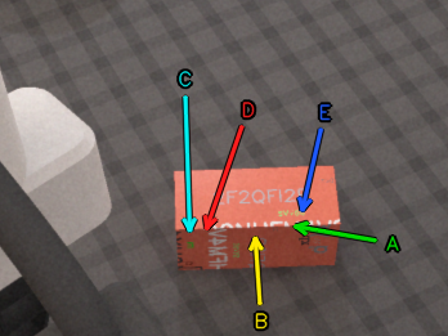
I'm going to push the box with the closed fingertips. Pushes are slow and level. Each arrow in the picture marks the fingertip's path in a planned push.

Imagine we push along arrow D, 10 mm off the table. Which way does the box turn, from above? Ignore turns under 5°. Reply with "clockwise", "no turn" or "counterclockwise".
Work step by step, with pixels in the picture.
The push goes from (241, 126) to (206, 227).
In the picture, it goes mostly down.
The center of mass is at (255, 218). Projected to the push's height, it's at (254, 225).
The push's line passes left of the center of mass.
Pushing down, left of the center of mass, turns it counterclockwise.
Answer: counterclockwise
